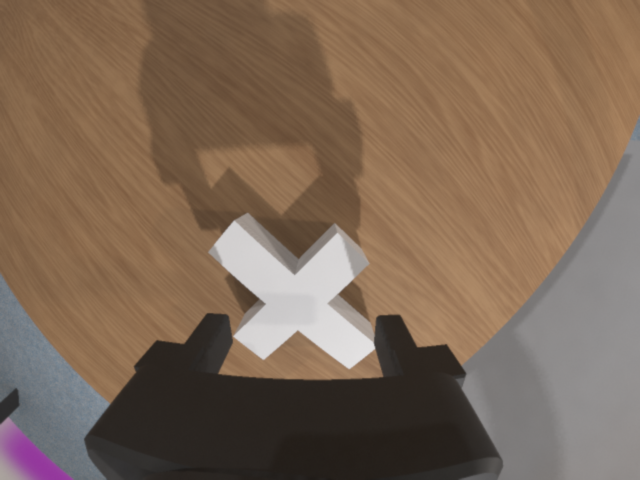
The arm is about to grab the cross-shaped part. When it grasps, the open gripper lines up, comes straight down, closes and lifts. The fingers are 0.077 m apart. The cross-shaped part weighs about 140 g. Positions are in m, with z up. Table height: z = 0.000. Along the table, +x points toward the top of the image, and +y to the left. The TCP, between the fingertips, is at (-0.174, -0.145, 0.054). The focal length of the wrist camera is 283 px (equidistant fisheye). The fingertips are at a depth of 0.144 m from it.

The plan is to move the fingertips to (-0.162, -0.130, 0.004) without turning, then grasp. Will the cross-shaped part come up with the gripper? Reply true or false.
false
